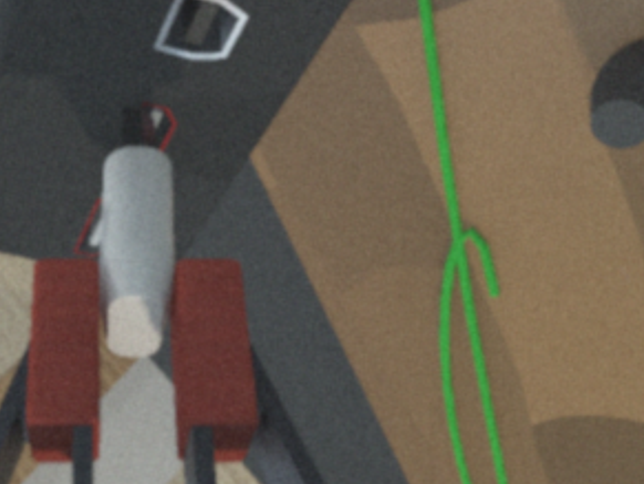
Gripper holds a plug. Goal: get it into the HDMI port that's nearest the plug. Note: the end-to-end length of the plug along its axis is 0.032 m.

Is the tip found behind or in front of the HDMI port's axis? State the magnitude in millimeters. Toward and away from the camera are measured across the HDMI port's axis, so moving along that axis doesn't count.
0.4 mm in front
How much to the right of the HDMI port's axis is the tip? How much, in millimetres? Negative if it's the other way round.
-1.1
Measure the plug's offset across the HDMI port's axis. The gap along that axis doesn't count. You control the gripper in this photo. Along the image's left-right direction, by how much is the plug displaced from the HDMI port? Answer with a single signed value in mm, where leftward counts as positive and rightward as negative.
+1.1 mm
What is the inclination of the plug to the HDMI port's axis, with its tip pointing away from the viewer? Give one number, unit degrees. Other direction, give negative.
7
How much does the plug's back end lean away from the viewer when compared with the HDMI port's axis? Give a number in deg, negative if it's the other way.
-7
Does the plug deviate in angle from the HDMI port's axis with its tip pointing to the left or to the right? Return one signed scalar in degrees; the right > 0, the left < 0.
-1
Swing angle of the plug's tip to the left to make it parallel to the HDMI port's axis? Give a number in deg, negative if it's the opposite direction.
-1
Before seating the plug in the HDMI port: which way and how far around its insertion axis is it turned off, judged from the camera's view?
counterclockwise 16°
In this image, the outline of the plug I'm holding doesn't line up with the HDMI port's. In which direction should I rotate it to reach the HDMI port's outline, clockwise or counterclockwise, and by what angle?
Clockwise, 16°.
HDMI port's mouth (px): [145, 143]
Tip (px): [137, 146]
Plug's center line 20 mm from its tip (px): [135, 251]
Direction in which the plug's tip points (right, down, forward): [0.04, -0.76, 0.65]
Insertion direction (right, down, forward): [0.06, -0.83, 0.55]
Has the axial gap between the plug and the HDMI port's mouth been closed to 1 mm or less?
Yes
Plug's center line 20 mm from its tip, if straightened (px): [132, 262]
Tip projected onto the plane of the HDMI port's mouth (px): [137, 141]
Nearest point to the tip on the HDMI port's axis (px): [144, 148]
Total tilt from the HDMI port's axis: 7°
